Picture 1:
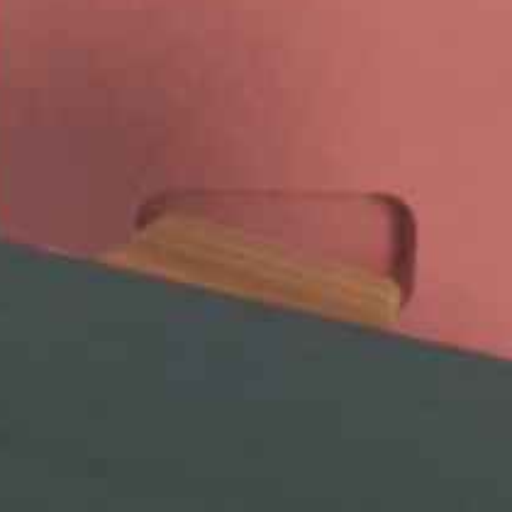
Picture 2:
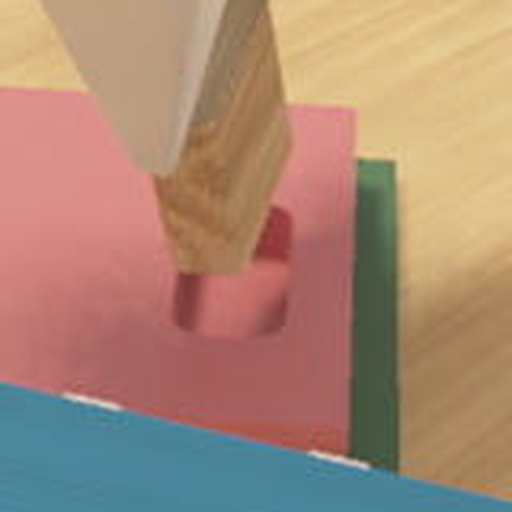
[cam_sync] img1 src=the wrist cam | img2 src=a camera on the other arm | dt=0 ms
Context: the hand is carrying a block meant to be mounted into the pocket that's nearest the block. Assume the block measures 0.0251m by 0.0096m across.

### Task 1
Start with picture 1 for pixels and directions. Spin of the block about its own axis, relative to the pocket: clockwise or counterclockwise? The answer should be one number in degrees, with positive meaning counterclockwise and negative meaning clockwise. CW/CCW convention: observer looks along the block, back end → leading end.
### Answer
-13
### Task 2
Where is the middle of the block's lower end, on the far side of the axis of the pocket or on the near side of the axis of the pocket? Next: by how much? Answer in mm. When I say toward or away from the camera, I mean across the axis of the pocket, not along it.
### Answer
Near side, 0.3 mm
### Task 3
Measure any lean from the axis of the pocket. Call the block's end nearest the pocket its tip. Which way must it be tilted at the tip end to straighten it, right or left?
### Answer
left
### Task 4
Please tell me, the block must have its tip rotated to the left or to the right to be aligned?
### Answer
To the left.
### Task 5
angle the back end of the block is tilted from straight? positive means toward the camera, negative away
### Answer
+10°
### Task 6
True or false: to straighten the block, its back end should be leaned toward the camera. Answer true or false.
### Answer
false
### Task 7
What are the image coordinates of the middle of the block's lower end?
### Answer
(268, 290)
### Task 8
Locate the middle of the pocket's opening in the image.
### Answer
(275, 254)
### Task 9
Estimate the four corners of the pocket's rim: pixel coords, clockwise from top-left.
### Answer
(135, 187), (419, 193), (412, 320), (135, 314)
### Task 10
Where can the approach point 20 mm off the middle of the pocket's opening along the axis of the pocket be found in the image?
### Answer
(279, 336)
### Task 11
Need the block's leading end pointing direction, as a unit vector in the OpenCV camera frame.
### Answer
[0.20, -0.04, 0.98]
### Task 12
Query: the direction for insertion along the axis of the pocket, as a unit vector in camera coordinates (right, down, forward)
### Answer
[0.01, -0.21, 0.98]
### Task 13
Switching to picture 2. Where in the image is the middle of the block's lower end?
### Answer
(234, 202)
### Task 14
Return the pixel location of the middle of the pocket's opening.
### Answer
(234, 265)
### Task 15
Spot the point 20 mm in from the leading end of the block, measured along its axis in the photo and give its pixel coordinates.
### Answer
(209, 80)
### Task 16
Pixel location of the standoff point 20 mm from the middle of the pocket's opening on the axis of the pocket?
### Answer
(239, 131)
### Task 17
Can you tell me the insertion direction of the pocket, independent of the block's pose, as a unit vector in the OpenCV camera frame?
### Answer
[-0.02, 0.87, 0.49]
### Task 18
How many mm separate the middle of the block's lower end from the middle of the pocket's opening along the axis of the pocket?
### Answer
10.2 mm
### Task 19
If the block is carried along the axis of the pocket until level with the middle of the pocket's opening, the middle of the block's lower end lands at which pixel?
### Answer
(232, 269)
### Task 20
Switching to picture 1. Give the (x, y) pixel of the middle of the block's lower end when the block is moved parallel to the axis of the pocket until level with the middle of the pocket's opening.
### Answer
(267, 252)
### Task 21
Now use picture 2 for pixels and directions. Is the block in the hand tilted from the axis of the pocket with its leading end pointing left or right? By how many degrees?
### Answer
Right, 10 degrees
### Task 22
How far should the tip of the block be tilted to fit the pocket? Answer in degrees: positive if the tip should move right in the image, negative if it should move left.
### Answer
-10°
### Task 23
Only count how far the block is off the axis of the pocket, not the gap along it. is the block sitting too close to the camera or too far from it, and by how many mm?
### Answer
too close to the camera, 0.9 mm
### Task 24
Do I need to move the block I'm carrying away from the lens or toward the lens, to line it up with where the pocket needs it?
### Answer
I need to move it away from the lens.
